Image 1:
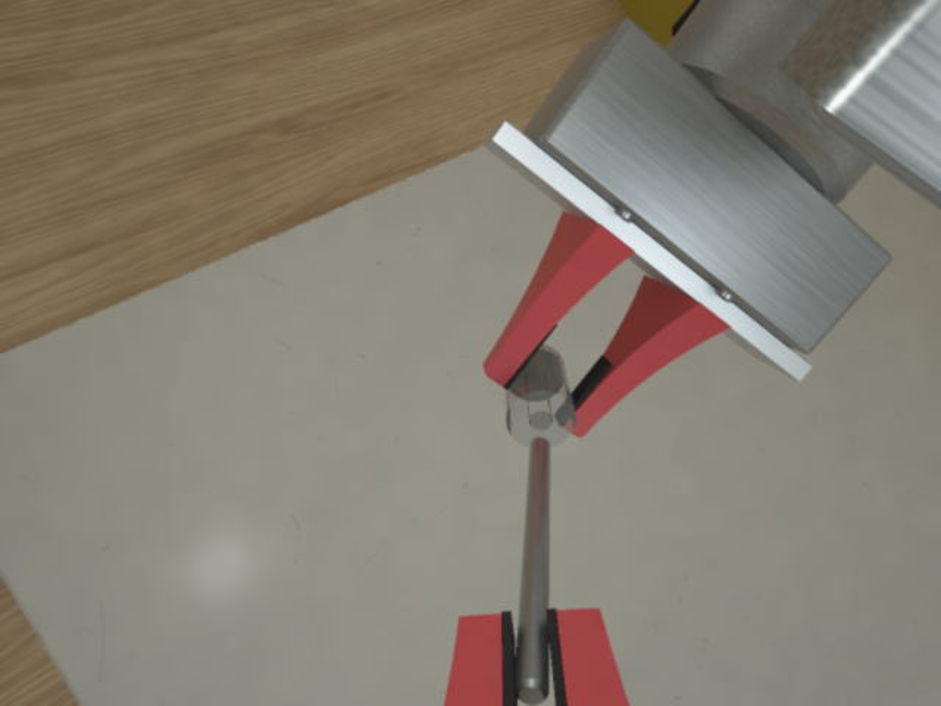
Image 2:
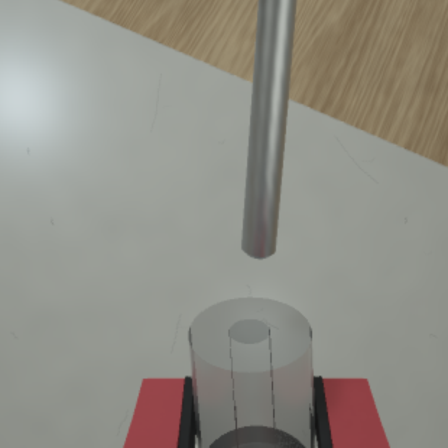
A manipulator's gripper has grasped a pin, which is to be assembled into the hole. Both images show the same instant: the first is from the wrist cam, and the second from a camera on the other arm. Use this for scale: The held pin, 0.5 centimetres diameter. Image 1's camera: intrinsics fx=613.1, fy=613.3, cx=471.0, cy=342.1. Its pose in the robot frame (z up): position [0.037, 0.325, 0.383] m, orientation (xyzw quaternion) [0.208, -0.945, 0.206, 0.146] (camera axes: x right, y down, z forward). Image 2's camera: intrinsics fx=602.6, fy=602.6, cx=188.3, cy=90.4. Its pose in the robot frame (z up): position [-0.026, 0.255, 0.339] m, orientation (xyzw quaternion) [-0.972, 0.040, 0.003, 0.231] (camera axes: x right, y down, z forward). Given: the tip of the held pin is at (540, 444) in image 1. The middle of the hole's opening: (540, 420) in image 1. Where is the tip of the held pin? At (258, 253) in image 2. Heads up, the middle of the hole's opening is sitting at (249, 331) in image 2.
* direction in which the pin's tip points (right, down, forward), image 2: [-0.04, 0.97, 0.23]
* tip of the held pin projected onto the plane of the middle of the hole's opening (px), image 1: (536, 415)
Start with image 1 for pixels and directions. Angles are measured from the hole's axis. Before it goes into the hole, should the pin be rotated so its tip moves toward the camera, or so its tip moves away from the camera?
It should be rotated so its tip moves toward the camera.
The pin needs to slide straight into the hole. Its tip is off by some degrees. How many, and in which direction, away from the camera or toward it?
5 degrees, away from the camera.
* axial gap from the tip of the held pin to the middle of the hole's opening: 13.1 mm
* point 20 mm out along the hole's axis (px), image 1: (547, 467)
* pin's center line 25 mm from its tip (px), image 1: (537, 507)
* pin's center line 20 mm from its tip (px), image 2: (268, 119)
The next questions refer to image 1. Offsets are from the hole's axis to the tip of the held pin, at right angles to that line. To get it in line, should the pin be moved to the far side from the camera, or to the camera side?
To the far side from the camera, 1.8 mm.
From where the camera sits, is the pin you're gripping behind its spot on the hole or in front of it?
In front
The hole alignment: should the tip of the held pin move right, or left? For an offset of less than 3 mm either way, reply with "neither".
neither
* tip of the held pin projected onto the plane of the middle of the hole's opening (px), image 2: (262, 333)
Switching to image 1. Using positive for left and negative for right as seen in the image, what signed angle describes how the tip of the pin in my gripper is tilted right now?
-5°
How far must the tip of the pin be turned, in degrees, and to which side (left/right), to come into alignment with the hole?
5 degrees, left
